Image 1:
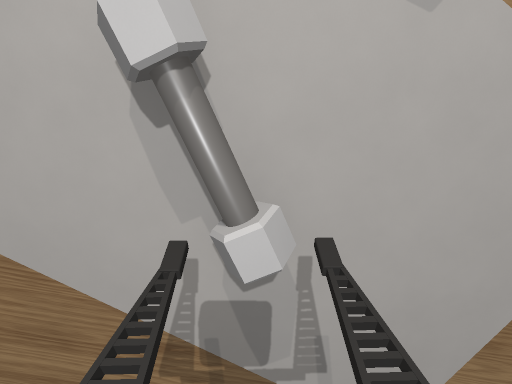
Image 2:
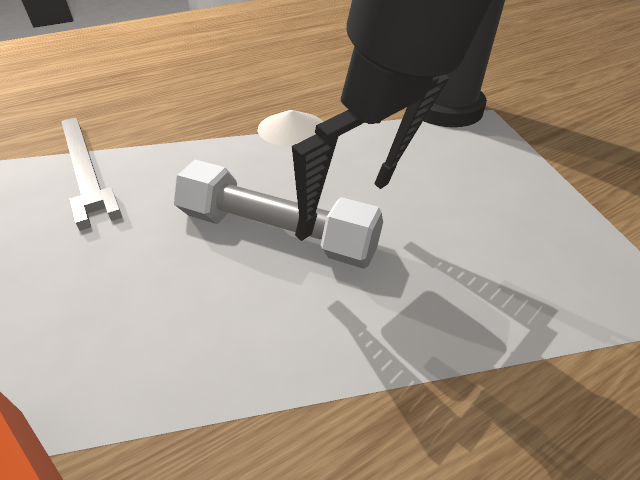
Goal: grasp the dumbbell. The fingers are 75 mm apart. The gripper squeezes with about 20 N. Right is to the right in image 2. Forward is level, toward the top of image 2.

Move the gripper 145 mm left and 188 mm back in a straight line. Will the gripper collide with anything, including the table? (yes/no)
yes
